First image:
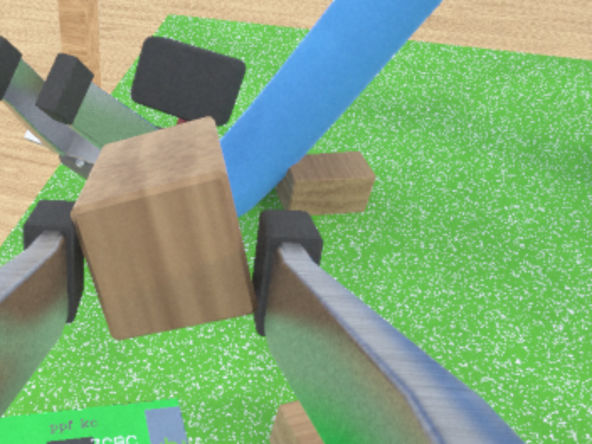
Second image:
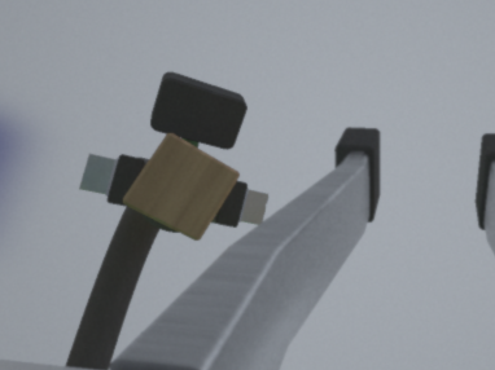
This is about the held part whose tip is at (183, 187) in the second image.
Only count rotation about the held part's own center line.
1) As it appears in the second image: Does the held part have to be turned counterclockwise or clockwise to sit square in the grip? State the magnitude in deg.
17° counterclockwise
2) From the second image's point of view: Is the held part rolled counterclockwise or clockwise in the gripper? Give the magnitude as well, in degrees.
17° clockwise
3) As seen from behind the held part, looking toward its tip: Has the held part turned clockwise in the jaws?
no
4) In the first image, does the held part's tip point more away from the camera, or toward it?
away
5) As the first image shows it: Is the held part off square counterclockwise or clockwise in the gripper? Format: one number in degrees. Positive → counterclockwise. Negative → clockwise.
+17
